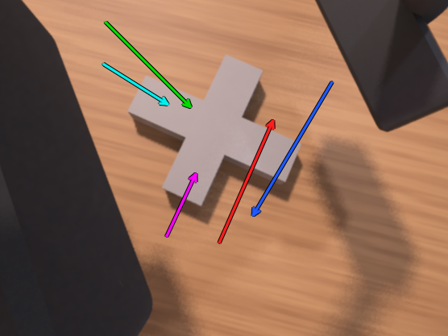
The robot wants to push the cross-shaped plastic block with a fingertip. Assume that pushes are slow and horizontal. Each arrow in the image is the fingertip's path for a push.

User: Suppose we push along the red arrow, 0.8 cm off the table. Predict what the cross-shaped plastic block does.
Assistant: It slides, and turns counterclockwise by about 40° (seen from above).
